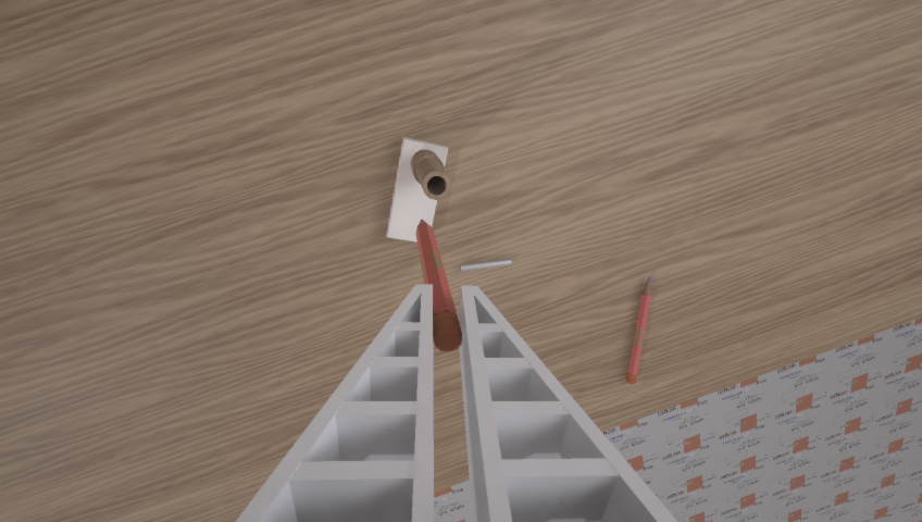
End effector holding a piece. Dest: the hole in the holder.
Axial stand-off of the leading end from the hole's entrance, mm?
Can't tell exactly when looking along the axis: probably 0 to 7 mm. A look from the side would settle it.
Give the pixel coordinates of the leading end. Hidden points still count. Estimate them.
[421, 219]
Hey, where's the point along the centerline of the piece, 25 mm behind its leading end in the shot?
[425, 237]
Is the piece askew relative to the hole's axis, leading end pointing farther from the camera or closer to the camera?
closer
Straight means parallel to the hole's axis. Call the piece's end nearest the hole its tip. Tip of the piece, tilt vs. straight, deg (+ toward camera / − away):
2°
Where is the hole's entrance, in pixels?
[436, 185]
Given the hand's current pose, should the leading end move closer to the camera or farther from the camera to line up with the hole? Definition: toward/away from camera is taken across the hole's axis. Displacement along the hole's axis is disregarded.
closer
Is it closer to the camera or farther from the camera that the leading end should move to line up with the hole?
closer
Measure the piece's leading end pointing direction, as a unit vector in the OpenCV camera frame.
[-0.16, -0.42, 0.90]
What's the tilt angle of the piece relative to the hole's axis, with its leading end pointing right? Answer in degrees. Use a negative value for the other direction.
1
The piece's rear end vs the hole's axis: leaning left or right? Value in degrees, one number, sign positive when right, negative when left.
-1
